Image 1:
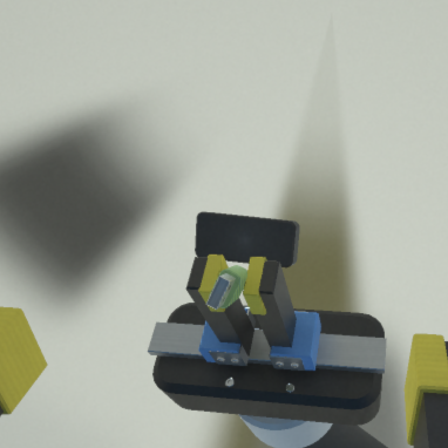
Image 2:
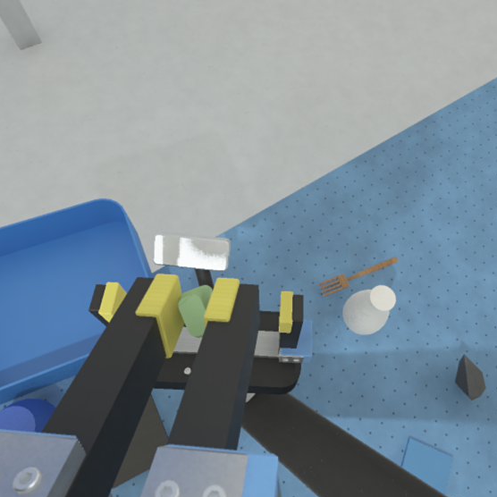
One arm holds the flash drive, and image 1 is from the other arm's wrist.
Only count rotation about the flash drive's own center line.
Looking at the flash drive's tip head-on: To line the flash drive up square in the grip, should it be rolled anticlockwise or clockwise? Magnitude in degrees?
Anticlockwise, 25°
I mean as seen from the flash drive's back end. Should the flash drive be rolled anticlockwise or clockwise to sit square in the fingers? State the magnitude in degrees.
Clockwise, 25°
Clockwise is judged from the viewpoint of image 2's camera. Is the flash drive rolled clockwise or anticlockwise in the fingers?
Anticlockwise
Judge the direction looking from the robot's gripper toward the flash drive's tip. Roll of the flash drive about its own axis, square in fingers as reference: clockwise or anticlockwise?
Anticlockwise
